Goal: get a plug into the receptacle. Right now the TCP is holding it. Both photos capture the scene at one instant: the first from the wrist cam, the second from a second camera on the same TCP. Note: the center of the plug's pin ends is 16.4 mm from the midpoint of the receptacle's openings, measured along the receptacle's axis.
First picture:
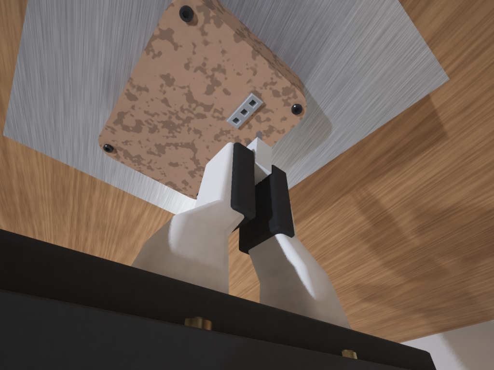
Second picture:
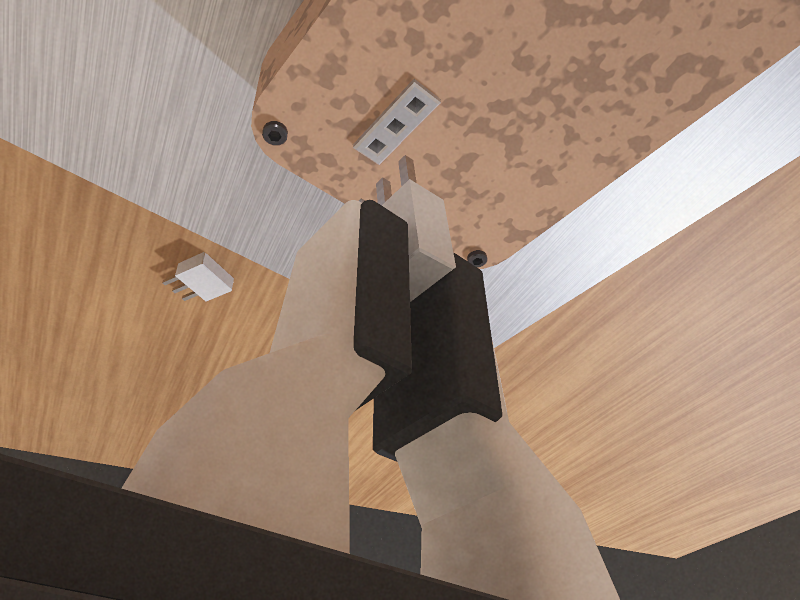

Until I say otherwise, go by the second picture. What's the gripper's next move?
Tilt the plug's tail end 2° to the left and 2° nearer to the camera, pivoting on its tip. Move the plug 2.4 mm to the right and 1.7 mm further from the camera. Then guide it straight in.
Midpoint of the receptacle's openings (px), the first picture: (244, 112)
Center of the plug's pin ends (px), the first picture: (249, 141)
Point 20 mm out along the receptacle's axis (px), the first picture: (242, 144)
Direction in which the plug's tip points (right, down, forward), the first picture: [0.07, -0.70, 0.71]
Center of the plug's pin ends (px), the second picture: (383, 182)
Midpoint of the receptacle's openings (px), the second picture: (395, 127)
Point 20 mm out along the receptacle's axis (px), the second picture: (400, 206)
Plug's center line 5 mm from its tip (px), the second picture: (385, 206)
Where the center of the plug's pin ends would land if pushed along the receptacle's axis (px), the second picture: (380, 119)
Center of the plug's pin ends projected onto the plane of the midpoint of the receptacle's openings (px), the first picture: (250, 116)
